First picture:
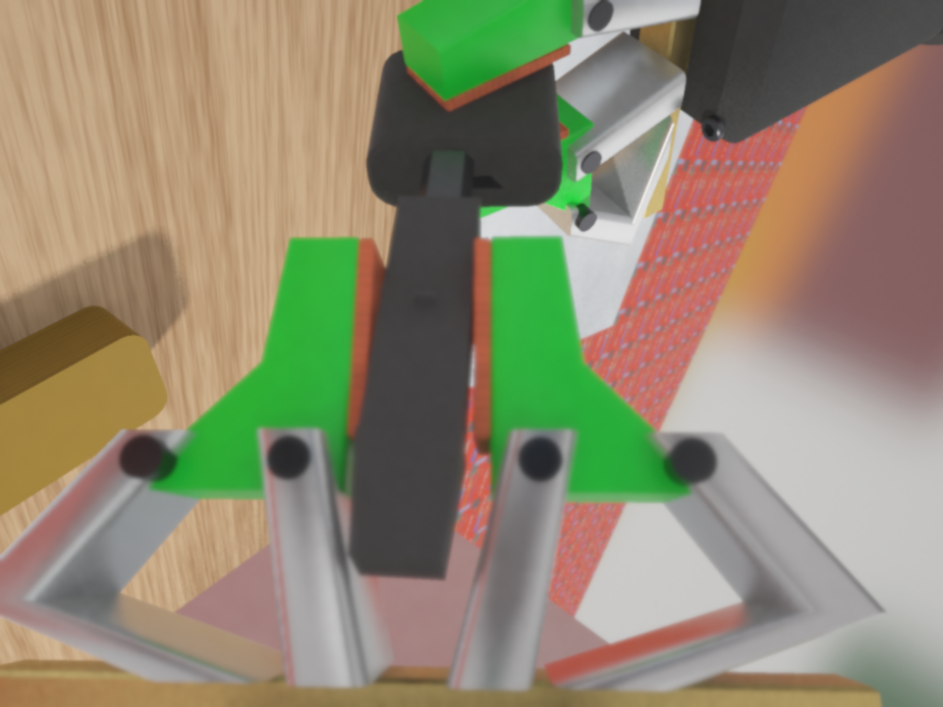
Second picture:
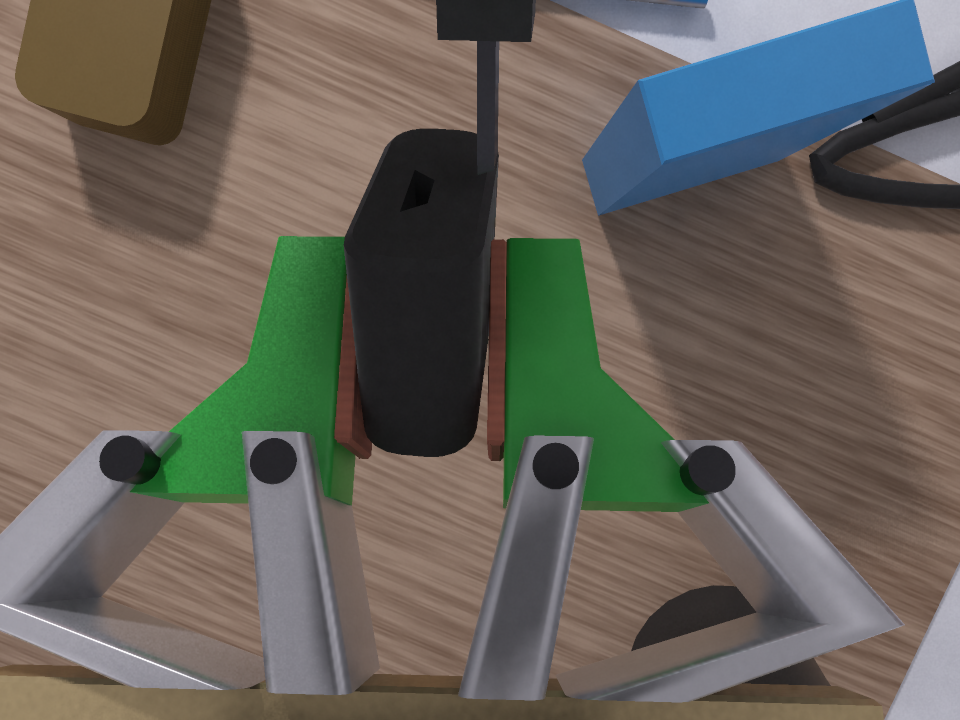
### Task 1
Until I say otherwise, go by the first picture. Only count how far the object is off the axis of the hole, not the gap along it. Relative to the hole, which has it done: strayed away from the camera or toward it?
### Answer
toward
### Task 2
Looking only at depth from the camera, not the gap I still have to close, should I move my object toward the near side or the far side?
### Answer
Toward the far side.
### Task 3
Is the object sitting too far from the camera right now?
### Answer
No
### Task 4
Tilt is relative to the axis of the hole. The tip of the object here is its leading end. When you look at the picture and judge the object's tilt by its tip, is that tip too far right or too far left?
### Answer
The tip is too far right.
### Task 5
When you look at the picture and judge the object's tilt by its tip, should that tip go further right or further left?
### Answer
The tip should go further left.
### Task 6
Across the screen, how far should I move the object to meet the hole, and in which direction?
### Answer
3.9 mm to the right
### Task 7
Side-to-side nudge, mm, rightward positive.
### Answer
3.9 mm
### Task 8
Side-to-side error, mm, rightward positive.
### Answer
-3.9 mm
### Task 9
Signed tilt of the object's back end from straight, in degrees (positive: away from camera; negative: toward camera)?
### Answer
+2°
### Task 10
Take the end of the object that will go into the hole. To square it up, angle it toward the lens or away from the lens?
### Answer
Away from the lens
